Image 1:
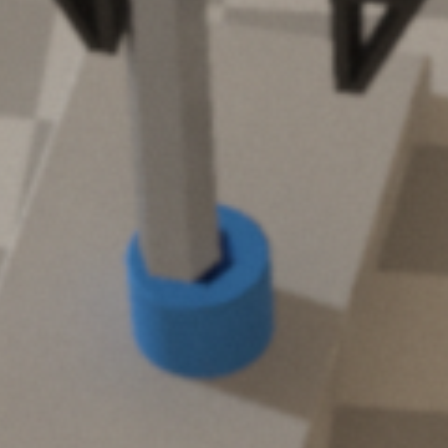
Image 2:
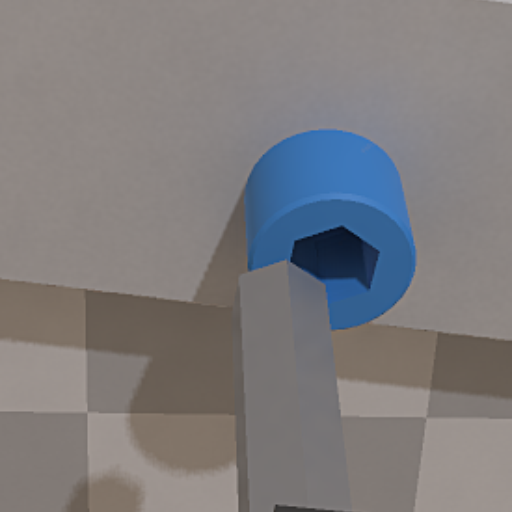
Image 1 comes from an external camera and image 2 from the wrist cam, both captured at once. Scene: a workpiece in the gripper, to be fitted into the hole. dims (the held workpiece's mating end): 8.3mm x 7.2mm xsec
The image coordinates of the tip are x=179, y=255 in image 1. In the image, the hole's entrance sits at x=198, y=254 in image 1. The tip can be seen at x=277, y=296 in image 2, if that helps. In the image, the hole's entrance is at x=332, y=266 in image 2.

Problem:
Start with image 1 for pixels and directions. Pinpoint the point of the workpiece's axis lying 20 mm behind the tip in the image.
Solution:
x=171, y=121
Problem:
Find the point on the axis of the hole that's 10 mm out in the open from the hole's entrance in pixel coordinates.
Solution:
x=193, y=189
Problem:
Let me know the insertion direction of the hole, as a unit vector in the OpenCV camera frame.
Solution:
[0.02, 0.62, 0.78]
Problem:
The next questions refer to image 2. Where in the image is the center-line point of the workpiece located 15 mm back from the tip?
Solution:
x=287, y=417
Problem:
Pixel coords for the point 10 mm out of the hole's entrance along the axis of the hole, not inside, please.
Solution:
x=341, y=337
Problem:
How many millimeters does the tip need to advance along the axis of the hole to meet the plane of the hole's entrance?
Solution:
6 mm
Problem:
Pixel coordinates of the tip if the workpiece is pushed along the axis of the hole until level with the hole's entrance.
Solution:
x=274, y=256
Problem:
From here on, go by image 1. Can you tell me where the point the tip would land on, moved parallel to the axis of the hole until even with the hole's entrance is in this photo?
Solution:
x=182, y=292
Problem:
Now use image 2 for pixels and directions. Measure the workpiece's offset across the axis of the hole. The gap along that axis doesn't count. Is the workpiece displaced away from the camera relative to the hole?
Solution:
No
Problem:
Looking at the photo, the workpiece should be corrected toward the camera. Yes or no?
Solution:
No
